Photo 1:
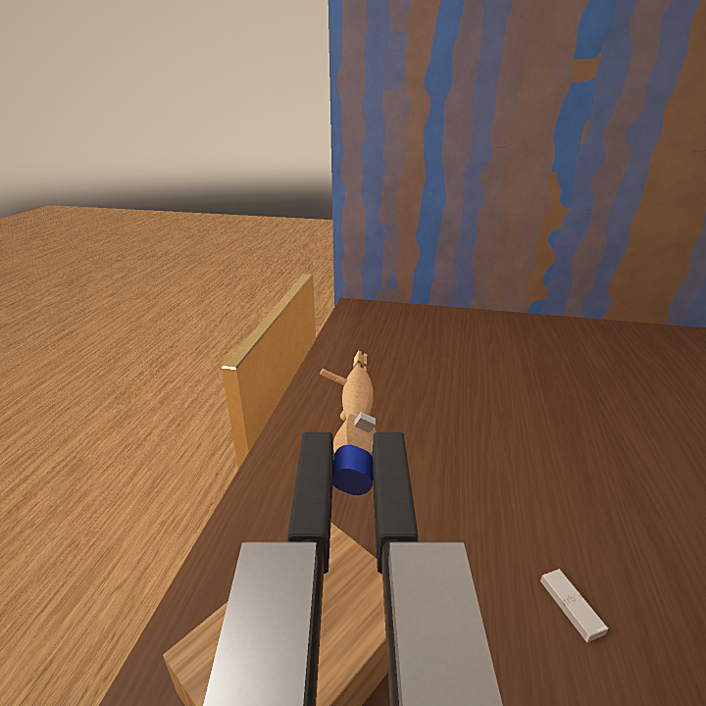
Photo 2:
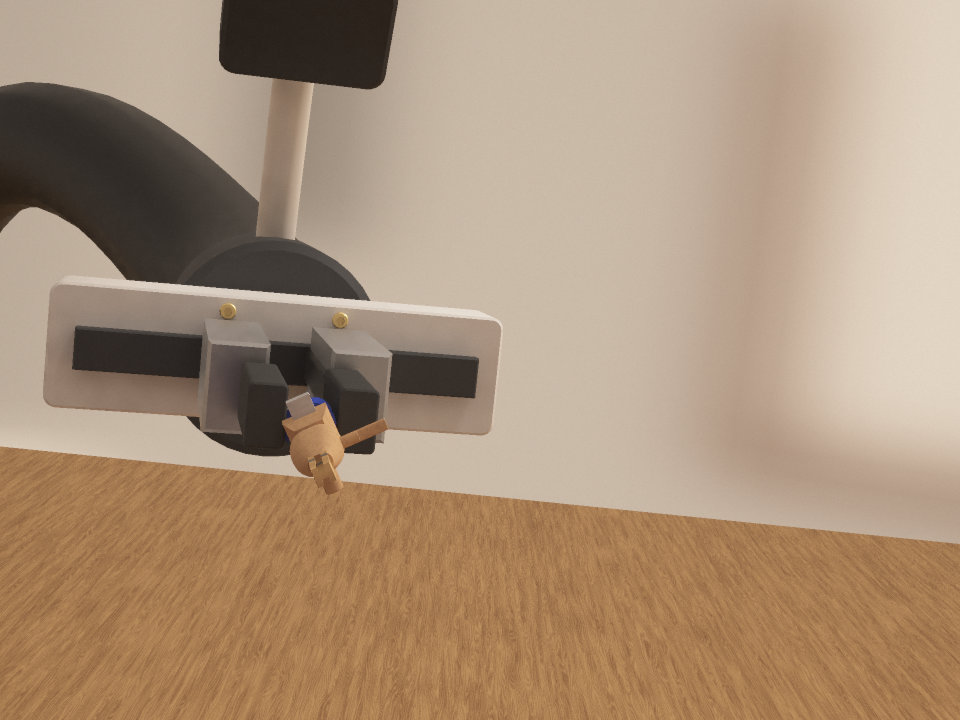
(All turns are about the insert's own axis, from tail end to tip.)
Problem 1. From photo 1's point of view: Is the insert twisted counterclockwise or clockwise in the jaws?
clockwise
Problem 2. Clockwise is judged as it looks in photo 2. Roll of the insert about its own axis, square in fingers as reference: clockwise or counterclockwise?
counterclockwise
